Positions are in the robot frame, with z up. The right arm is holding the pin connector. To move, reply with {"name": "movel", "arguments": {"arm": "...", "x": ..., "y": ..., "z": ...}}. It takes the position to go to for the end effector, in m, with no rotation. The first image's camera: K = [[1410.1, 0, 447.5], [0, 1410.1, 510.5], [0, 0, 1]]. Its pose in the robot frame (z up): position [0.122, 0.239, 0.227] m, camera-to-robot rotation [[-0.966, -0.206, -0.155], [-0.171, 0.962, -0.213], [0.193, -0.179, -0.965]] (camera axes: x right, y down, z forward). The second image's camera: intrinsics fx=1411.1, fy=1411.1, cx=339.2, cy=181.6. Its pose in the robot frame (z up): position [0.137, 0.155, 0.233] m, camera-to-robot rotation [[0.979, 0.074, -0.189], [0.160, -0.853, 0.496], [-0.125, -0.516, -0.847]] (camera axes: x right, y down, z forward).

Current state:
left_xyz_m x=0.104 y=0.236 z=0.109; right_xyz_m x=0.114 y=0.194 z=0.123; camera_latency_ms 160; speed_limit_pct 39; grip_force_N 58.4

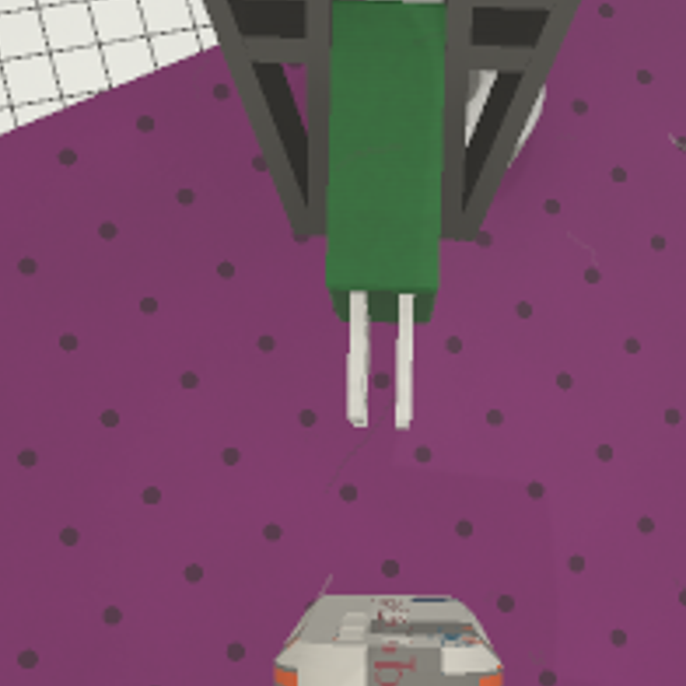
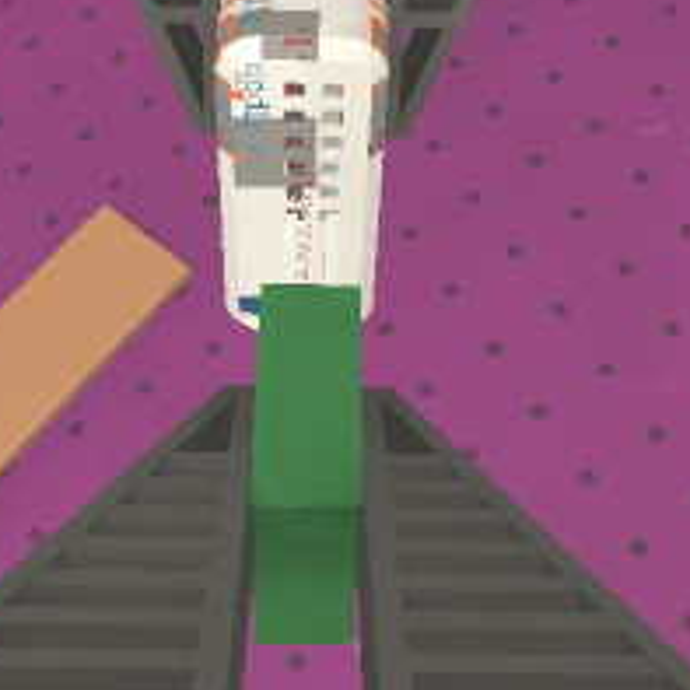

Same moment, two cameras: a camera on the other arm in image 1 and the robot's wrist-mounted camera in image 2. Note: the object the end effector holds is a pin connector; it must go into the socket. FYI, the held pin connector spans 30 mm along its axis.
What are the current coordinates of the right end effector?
x=0.114 y=0.194 z=0.123
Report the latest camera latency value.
160 ms
